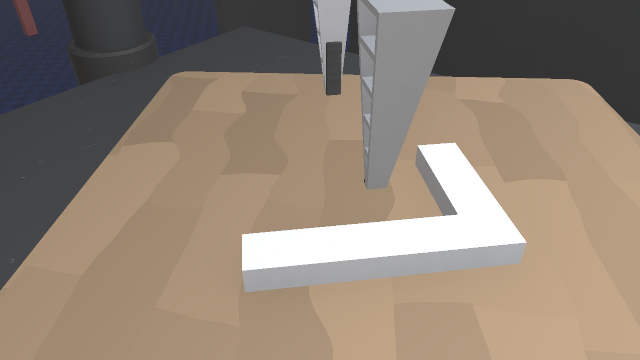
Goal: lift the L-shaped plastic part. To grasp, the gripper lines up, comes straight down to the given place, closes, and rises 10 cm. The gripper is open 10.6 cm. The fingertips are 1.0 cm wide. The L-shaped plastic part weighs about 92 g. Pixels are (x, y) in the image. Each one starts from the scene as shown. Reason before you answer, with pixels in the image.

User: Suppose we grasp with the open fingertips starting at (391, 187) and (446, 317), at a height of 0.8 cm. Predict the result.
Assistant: Way in: clear.
The fingers overlap it by 0.8 cm from their tips.
Width at the pads: 2.7 cm
Once gripped, the pads press on it head-on.
Weight: about 92 g
Center of mass: (409, 224), 1.8 cm horizontally from the middle of where it's gripped
The pads can hold that.
Answer: It's held firmly, and lifts cleanly.

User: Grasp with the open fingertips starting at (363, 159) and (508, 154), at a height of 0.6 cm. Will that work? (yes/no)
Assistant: Way in: clear.
The fingers overlap it by 0.9 cm from their tips.
Width at the pads: 2.7 cm
Once gripped, the pads press on it head-on.
Weight: about 92 g
Center of mass: (409, 224), 8.4 cm horizontally from the middle of where it's gripped
The pads can hold that.
Answer: yes

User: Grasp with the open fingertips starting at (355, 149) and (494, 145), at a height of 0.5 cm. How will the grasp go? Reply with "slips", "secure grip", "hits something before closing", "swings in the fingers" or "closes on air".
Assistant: Way in: clear.
Between the pads: nothing. They close 0.8 cm to the side of it.
Answer: closes on air

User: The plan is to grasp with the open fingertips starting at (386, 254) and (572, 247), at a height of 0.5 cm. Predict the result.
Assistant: Way in: a finger hits the L-shaped plastic part at (386, 245).
Answer: A finger hits the L-shaped plastic part on the way in.

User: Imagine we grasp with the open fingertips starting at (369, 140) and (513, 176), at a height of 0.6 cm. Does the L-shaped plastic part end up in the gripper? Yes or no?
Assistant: Way in: clear.
The fingers overlap it by 1.0 cm from their tips.
They meet a corner or a slope.
That's too steep for friction to hold.
Answer: No

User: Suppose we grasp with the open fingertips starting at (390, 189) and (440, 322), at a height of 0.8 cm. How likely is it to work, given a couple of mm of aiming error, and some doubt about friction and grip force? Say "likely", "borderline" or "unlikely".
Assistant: Way in: clear.
The fingers overlap it by 0.7 cm from their tips.
Width at the pads: 2.7 cm
Once gripped, the pads press on it head-on.
Weight: about 92 g
Center of mass: (409, 224), 1.8 cm horizontally from the middle of where it's gripped
The pads can hold that.
Answer: likely

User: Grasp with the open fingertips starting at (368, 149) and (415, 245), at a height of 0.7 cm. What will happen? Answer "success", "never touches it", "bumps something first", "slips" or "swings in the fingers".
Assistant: Way in: a finger hits the L-shaped plastic part at (426, 234).
Answer: bumps something first

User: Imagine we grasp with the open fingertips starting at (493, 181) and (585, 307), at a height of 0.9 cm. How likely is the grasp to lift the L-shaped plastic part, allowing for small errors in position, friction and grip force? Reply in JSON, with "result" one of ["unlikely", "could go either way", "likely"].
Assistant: Way in: clear.
Between the pads: nothing. They close 0.6 cm to the side of it.
Answer: {"result": "unlikely"}
